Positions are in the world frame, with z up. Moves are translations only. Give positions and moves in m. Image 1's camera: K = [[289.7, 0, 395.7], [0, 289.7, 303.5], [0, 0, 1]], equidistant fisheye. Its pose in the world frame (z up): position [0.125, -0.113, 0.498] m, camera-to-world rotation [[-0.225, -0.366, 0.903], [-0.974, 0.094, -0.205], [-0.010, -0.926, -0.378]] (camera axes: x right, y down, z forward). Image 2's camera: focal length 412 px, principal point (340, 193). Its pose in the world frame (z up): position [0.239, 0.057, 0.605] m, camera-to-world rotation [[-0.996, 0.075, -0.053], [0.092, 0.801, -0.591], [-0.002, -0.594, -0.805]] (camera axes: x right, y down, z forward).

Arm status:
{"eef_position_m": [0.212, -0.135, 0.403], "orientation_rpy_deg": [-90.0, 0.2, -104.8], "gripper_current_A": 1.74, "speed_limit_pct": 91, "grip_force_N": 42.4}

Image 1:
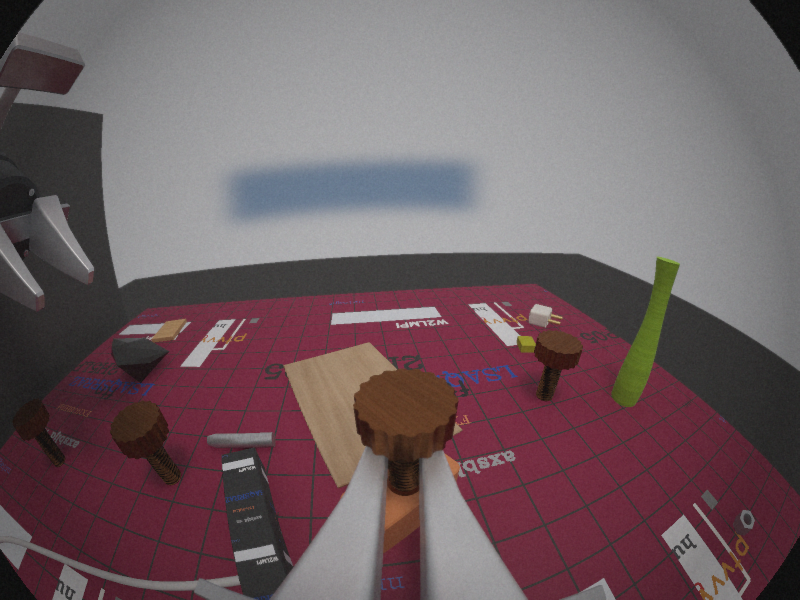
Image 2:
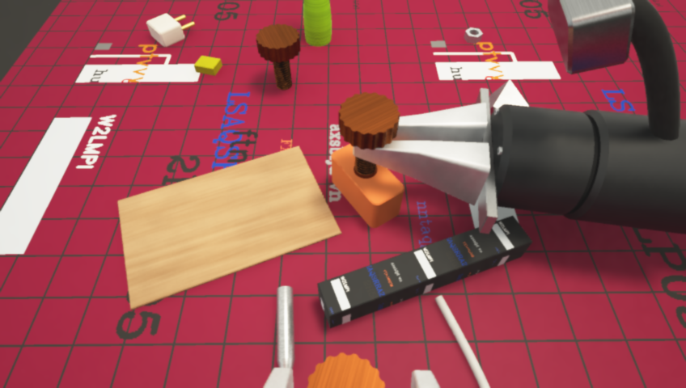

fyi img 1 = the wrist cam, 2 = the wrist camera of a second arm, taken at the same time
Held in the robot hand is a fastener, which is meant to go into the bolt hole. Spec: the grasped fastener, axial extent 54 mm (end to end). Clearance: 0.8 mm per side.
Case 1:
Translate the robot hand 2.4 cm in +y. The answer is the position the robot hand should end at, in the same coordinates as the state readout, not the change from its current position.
[0.212, -0.111, 0.403]
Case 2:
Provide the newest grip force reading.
42.4 N
